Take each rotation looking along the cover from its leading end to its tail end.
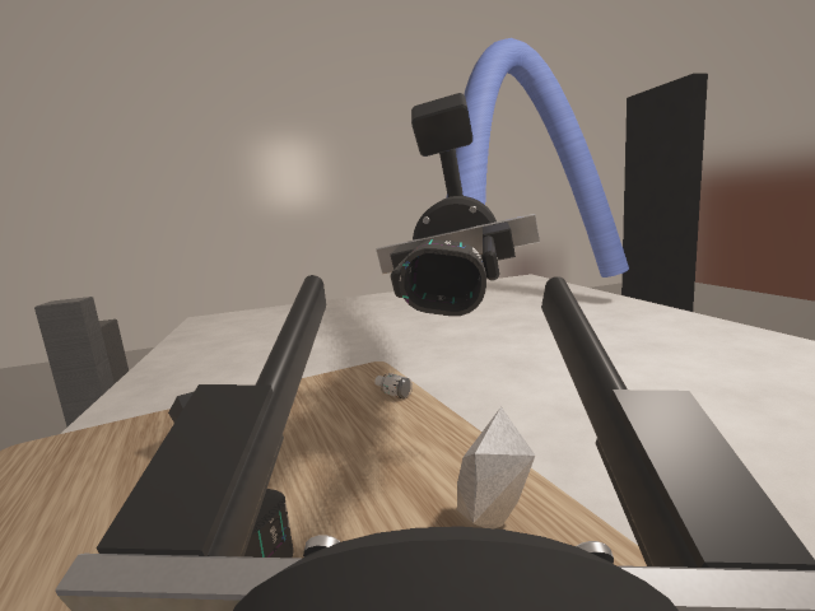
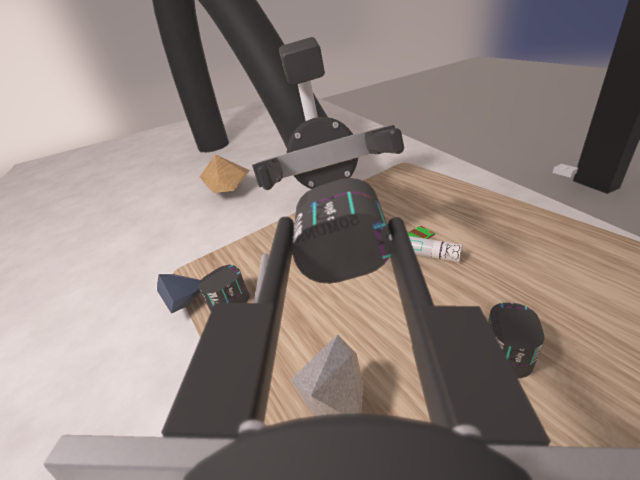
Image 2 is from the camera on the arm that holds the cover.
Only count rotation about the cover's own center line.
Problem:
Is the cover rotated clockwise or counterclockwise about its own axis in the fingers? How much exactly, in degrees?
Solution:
clockwise, 18.9 degrees
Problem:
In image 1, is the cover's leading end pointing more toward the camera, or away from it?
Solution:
toward
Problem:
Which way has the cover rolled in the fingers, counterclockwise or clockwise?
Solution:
clockwise
